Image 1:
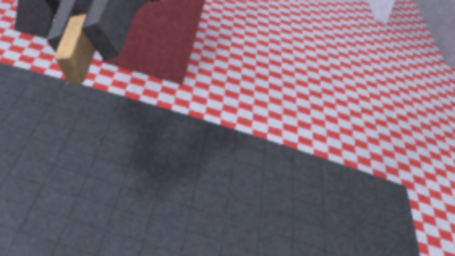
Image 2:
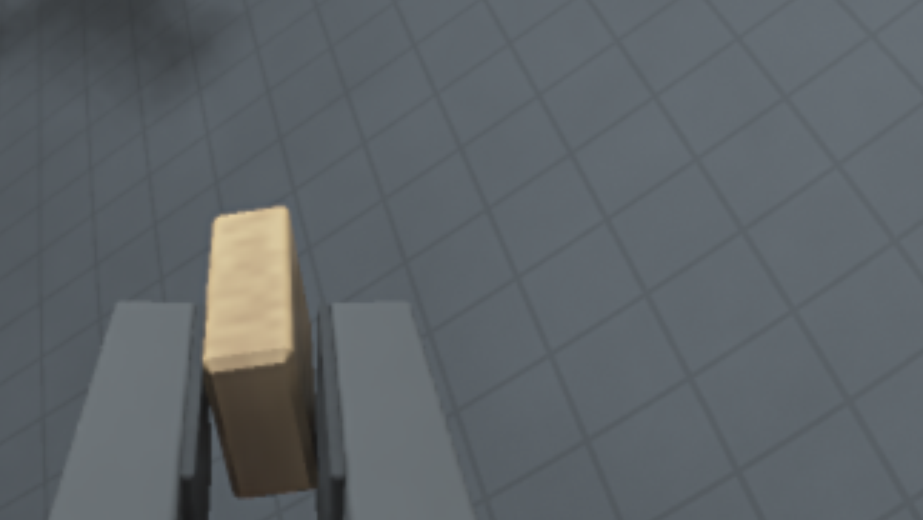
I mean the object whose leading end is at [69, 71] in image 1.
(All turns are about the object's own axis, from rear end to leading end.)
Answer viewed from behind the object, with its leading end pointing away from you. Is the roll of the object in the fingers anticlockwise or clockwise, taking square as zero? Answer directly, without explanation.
Anticlockwise
